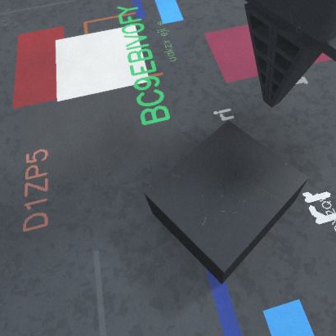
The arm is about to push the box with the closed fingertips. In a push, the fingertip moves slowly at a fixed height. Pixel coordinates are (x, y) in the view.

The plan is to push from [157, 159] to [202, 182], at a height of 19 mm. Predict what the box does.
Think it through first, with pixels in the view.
In the view, it goes mostly right.
The center of mass is at [225, 196].
The push's line passes through the center of mass.
Pushing right, through the center of mass, slides it with almost no turn.
Answer: It slides along with almost no turn.
